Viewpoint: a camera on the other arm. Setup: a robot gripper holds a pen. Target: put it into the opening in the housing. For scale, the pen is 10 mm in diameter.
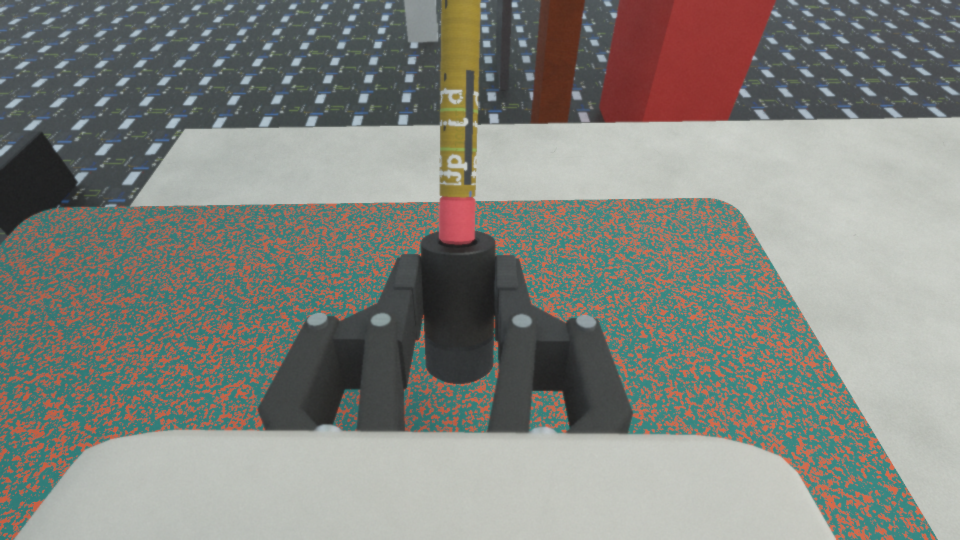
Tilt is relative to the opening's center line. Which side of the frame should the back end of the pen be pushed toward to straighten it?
Left

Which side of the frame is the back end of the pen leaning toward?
Right

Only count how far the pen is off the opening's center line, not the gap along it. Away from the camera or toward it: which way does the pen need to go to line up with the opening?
away

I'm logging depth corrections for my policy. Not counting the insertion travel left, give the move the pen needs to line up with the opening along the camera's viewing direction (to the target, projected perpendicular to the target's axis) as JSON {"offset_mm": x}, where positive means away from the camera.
{"offset_mm": 3.6}

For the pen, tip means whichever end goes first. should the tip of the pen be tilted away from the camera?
yes
